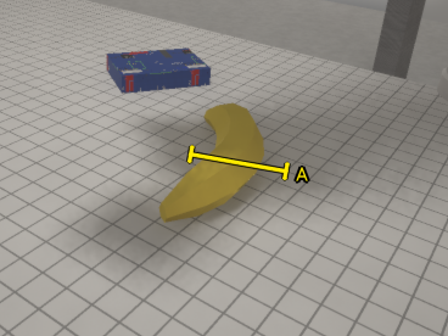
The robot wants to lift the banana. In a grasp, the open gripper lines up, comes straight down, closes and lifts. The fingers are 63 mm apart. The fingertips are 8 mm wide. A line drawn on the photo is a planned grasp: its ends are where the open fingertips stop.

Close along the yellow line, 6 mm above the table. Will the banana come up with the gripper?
Yes.
